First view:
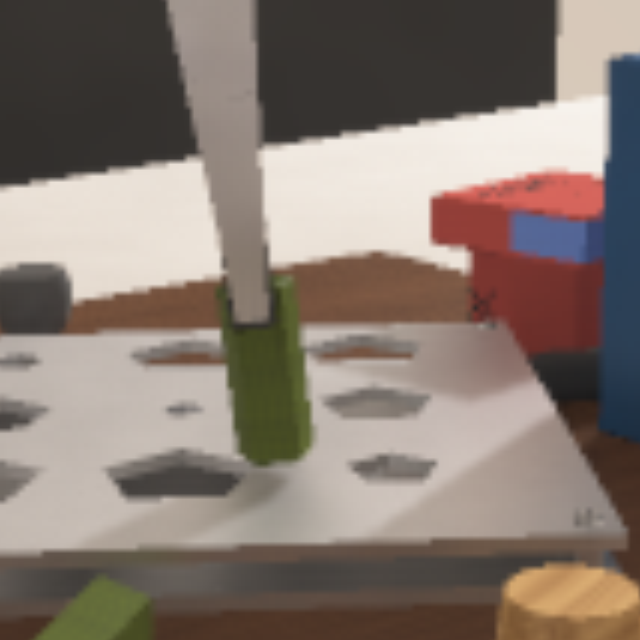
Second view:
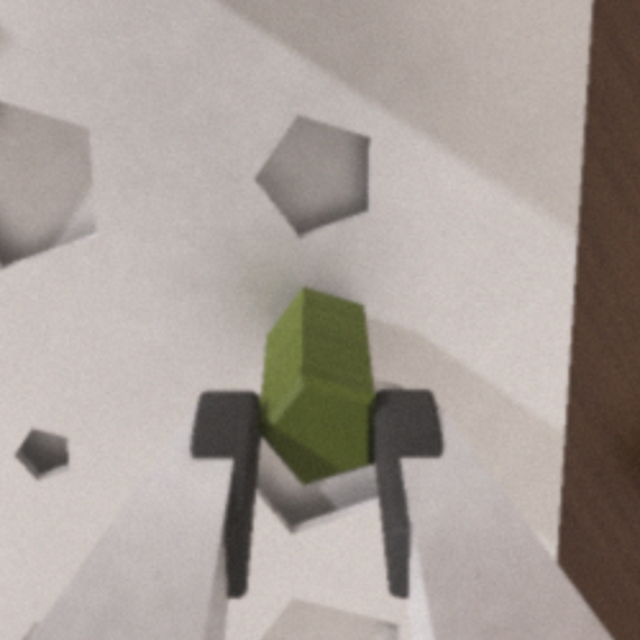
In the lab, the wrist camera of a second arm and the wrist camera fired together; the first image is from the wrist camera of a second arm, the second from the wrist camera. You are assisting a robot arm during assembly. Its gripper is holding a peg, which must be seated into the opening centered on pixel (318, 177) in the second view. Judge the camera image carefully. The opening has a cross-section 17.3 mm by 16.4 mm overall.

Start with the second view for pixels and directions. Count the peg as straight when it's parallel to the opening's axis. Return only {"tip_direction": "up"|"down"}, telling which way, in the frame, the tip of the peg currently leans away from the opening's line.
{"tip_direction": "up"}

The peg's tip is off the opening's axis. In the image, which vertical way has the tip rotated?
Up
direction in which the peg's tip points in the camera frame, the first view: [0.13, 0.97, 0.21]
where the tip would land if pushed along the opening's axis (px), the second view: (319, 327)

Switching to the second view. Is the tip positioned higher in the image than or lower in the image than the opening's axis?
lower

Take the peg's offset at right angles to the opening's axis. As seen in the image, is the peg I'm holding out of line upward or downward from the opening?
downward
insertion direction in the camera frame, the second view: [-0.04, -0.33, 0.94]

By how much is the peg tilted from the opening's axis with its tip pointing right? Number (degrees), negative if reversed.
3
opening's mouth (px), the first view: (393, 468)
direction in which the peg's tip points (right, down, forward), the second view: [0.02, -0.42, 0.91]
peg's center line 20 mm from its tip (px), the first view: (263, 353)

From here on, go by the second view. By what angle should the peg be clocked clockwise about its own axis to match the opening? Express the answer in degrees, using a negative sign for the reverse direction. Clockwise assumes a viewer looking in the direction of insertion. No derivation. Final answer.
0
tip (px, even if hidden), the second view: (320, 332)
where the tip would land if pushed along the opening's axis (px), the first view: (277, 471)
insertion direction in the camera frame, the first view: [0.03, 0.96, 0.27]
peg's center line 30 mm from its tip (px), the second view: (321, 421)
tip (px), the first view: (277, 456)

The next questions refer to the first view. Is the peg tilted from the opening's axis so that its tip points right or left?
right

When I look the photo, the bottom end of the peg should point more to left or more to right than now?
left
